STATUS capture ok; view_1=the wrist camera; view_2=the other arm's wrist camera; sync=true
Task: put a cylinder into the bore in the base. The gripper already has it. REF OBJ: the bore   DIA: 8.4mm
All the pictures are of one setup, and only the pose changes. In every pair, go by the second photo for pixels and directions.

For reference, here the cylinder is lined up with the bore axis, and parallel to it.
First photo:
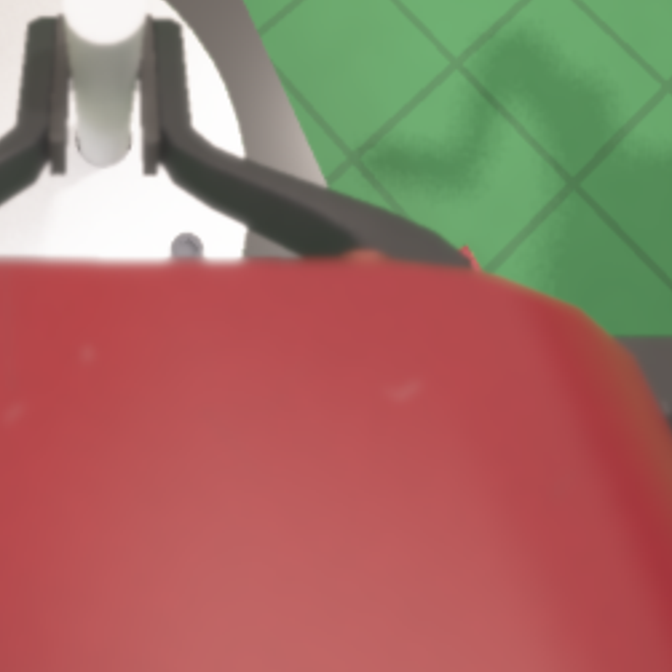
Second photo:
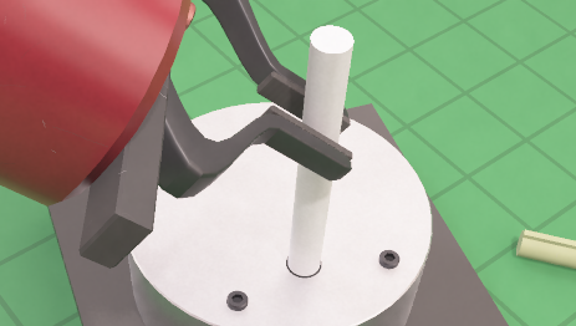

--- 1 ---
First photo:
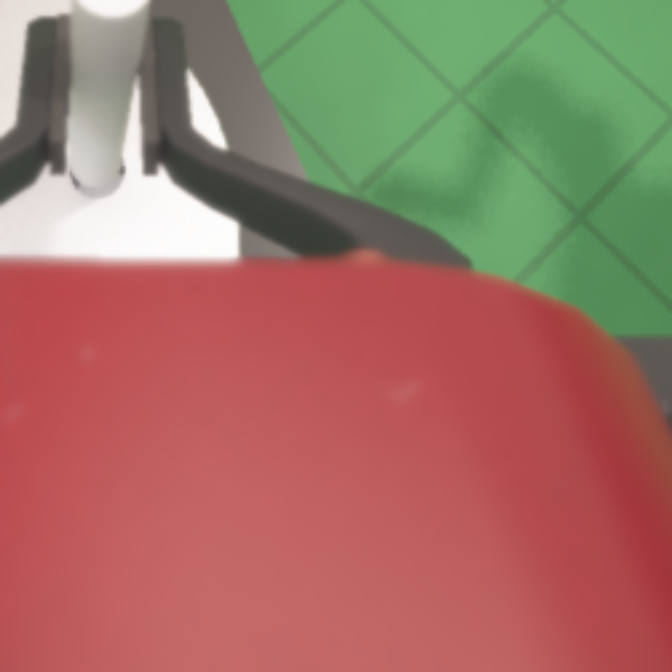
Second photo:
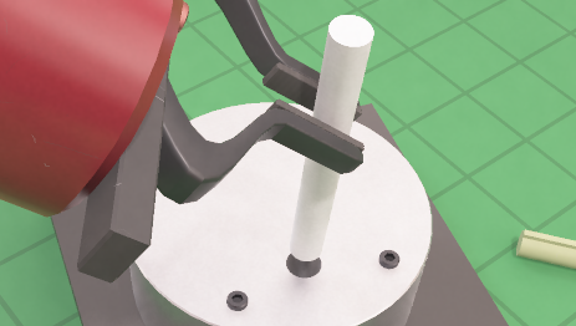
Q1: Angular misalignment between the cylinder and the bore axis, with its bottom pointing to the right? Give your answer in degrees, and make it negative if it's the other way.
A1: -2.7
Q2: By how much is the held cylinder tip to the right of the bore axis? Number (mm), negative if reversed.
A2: 0.0
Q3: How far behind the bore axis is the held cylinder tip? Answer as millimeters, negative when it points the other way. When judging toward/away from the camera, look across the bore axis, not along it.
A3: 0.0
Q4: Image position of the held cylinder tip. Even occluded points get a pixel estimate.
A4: [305, 247]
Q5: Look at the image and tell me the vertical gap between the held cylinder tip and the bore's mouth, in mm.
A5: 6.0 mm

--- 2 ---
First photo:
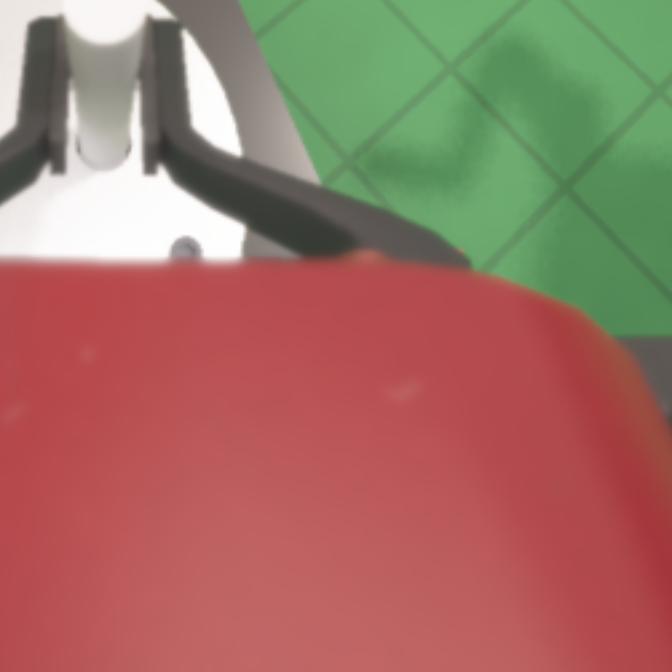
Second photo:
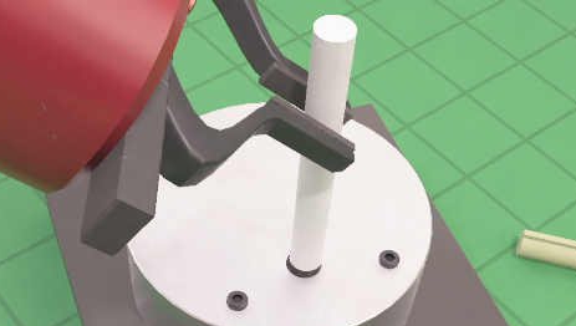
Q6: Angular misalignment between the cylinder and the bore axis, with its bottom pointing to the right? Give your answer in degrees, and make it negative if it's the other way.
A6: 0.0
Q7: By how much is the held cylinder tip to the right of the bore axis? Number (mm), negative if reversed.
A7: 0.3
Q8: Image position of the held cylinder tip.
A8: [305, 258]
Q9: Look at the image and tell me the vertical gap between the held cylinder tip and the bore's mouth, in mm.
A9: 2.1 mm
